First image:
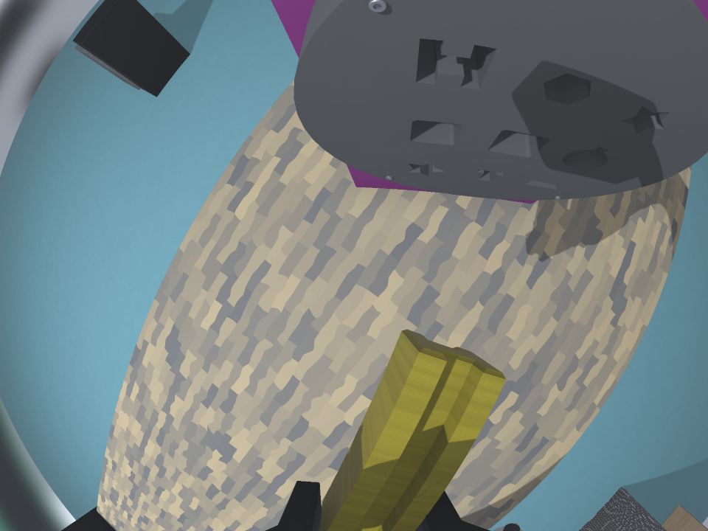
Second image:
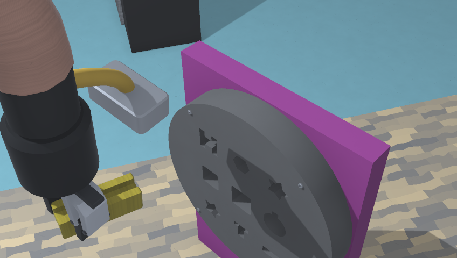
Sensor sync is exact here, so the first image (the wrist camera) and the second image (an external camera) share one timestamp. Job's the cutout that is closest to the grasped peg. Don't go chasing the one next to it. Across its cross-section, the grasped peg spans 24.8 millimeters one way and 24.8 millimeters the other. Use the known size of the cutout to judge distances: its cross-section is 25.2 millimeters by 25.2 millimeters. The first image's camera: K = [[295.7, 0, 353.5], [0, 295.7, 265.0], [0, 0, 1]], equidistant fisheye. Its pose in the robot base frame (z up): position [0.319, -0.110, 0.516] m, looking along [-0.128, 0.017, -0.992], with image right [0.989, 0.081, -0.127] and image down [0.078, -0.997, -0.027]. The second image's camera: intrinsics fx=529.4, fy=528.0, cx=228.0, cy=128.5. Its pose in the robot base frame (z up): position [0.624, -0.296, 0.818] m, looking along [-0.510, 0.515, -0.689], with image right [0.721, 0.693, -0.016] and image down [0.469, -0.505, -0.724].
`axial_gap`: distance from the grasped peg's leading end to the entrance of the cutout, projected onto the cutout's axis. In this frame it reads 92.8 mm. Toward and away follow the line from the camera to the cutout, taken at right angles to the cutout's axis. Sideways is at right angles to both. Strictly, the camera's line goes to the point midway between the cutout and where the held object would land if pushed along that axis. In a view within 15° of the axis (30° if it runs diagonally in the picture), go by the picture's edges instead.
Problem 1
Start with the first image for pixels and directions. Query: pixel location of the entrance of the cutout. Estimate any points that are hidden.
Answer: x=453, y=65

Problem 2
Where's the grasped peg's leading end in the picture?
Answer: x=451, y=349

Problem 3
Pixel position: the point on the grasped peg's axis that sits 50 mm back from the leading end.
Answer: x=381, y=487

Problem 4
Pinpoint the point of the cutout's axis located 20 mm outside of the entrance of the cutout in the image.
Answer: x=456, y=111

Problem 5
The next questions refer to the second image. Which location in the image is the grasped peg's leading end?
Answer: x=137, y=189

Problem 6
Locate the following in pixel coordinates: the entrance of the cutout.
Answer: x=208, y=142

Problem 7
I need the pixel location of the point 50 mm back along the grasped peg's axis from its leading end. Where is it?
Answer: x=85, y=210

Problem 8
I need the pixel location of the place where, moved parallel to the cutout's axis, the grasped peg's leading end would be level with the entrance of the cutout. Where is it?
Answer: x=208, y=138

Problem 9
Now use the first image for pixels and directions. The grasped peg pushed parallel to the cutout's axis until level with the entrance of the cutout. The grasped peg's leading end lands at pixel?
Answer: x=456, y=56

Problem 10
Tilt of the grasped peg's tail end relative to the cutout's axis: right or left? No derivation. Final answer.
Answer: Left

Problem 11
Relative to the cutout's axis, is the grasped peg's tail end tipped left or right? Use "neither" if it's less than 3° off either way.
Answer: Left

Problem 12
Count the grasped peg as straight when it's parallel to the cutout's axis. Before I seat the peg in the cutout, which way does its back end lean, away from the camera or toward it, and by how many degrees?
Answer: Toward the camera, by 6 degrees.

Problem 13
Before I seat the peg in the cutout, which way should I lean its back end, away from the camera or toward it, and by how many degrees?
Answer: Away from the camera, by 6 degrees.

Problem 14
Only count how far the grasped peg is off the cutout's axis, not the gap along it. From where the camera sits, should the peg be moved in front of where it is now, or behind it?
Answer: behind

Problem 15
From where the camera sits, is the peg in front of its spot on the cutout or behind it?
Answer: in front

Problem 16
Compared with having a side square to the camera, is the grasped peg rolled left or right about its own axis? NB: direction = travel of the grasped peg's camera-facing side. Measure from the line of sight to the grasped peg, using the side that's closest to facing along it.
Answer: Right

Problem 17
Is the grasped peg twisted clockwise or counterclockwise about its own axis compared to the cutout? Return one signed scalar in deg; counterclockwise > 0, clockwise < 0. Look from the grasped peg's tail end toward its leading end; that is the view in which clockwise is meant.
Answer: -7

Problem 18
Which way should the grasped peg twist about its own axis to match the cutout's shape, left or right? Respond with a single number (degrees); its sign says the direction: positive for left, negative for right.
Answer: 7

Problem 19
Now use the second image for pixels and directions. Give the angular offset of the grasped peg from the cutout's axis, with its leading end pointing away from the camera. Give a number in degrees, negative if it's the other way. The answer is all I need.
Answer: -8

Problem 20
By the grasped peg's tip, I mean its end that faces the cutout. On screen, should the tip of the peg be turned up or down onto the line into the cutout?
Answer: up
